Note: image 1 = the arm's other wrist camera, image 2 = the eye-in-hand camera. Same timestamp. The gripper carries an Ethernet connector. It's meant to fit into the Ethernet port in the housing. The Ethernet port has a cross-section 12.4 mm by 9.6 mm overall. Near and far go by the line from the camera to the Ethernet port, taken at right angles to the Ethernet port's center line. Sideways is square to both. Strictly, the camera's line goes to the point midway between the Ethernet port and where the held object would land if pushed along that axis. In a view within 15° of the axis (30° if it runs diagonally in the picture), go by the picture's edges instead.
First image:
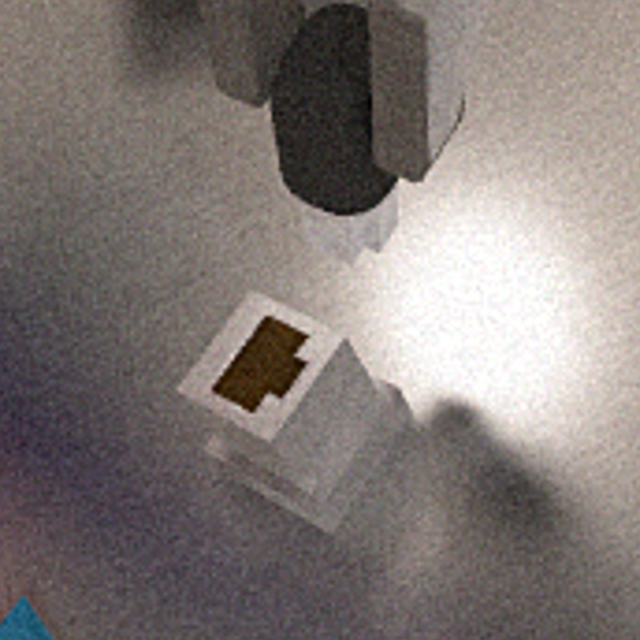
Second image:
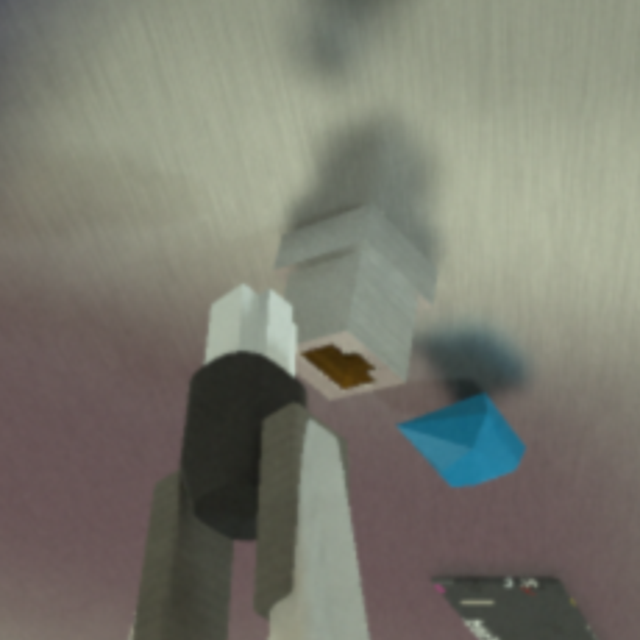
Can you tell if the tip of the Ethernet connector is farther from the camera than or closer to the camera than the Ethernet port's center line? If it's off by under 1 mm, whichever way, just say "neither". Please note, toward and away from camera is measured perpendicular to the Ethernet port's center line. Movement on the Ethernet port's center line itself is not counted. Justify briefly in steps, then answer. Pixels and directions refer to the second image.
The second image: tip at (254, 313), Ethernet port at (338, 367)
The first image: tip at (352, 222), Ethernet port at (260, 362)
Let g be the gap along the axis, d the offset away from the second image's camera, and s the offset to the right in the second image
s ≈ -14.7 mm
In the second image it looks -5.4 mm out along the axis: 0.86 g + 0.51 d + 0.02 s = -5.4
In the first image it looks 20.2 mm across the axis (right is positive): -0.92 d - 0.4 s = 20.2
Solving: g = 3.3 mm, d = -15.6 mm
=> Closer
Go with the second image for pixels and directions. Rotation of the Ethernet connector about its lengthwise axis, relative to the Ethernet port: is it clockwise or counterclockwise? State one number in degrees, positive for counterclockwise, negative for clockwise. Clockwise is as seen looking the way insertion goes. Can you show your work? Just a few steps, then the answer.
Across its tip, its midline runs from (227, 292) to (280, 334)
Matched to the Ethernet port, that would run from (229, 291) to (278, 335)
So it's rolled about 4° counterclockwise
=> 4
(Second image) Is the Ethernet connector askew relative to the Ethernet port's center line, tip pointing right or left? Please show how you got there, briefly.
Tip at (254, 313)
30 mm back along its center line: (243, 477)
If it were straight, that would be at (206, 499)
The difference has a component of 32.9 px right
At about 7.63 px/mm, that's 32.9 / 7.63 = 4.3 mm
Its back end leans asin(4.3 / 30) = 8° that way, so its tip points left
=> Left
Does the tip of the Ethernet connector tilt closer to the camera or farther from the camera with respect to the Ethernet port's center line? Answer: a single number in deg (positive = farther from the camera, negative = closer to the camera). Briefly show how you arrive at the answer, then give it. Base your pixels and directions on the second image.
If it were straight, the Ethernet connector would be seen about 58° from end-on
It's seen about 45° from end-on
Its back end leans 58 - 45 = 13° closer to the camera, so its tip points farther from the camera
=> 13
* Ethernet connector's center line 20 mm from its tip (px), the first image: (346, 133)
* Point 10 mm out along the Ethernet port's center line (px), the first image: (231, 322)
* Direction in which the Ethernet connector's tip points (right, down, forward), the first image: [0.00, 0.47, 0.88]
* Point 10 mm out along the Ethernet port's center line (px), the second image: (327, 421)
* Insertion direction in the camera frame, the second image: [0.17, -0.77, 0.62]
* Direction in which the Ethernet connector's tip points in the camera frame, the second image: [-0.01, -0.64, 0.77]
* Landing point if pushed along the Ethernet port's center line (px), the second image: (258, 295)
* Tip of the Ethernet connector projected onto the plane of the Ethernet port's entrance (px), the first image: (359, 236)
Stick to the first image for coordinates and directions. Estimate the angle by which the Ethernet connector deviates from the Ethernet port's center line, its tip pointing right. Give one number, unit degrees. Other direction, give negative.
-10
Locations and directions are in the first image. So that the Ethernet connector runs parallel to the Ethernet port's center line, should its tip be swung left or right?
Right
